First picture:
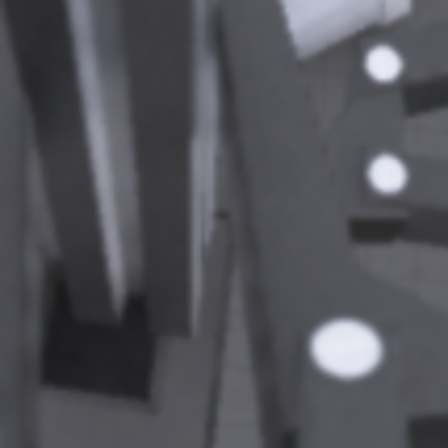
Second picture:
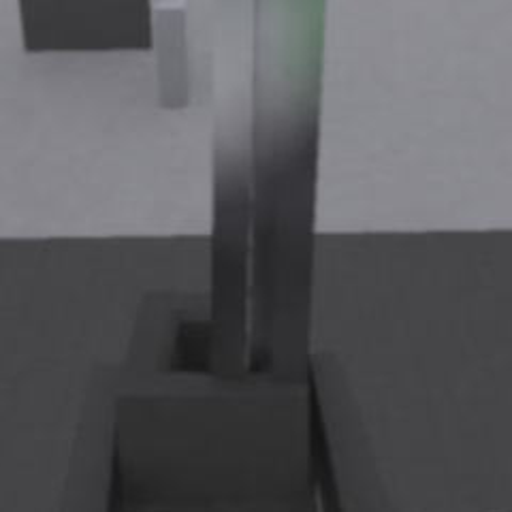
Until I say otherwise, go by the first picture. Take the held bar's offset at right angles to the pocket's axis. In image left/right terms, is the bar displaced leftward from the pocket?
No

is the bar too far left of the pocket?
no

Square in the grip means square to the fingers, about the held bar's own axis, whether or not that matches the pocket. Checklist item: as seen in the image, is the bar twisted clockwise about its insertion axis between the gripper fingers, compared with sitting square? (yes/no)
Yes

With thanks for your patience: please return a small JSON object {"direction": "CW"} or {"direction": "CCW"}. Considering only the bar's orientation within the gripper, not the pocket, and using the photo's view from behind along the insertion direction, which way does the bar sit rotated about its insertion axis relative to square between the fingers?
{"direction": "CW"}

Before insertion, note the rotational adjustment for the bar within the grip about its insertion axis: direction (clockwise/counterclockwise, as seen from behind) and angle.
Counterclockwise, 14°

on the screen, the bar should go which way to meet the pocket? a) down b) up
a

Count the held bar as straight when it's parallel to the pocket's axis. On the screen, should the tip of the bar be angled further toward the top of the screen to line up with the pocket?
Yes

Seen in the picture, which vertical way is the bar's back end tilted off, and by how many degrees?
Up, 2°

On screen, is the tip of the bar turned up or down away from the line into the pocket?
down
